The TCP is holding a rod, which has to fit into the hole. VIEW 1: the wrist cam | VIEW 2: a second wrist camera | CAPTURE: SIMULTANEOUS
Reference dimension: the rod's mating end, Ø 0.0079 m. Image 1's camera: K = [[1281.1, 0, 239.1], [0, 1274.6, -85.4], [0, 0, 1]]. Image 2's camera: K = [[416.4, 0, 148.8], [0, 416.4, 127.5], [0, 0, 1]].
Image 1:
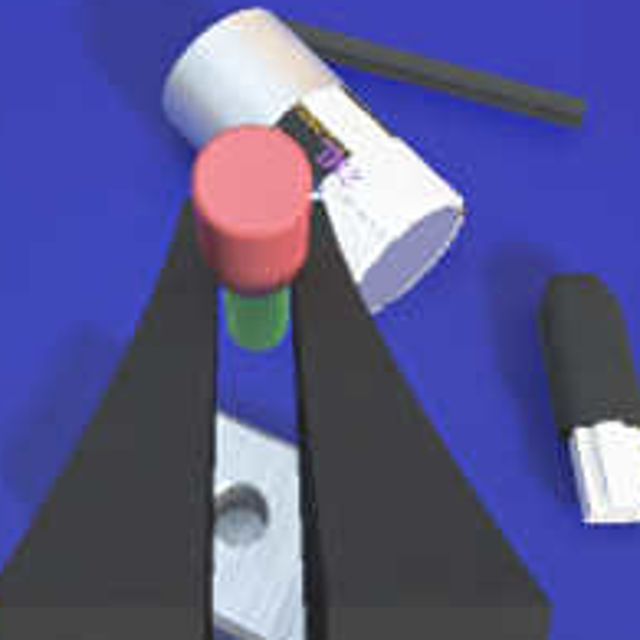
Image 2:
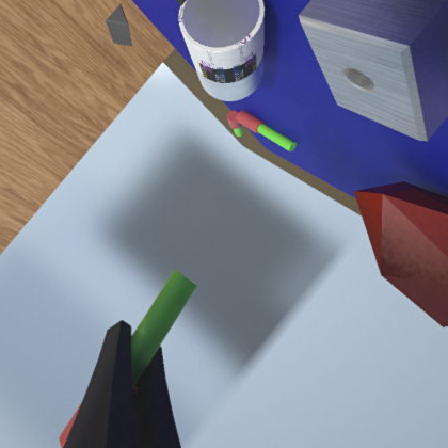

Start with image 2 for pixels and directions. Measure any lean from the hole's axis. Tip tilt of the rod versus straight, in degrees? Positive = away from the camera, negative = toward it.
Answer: +8.7°
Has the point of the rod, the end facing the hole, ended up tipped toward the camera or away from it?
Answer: Away from it
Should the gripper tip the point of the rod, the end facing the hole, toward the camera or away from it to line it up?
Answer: Toward the camera
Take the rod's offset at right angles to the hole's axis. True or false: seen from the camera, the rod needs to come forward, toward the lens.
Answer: False
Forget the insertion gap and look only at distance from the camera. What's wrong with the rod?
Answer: Too close to the camera.
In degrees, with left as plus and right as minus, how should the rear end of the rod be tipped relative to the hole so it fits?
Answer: +7.0°
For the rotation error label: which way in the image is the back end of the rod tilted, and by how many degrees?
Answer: Right, 7.0°
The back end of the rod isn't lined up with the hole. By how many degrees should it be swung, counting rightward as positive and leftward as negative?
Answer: -7.0°
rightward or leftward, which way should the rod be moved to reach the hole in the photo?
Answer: rightward
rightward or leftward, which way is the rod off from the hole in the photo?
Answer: leftward
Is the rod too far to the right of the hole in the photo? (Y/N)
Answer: N
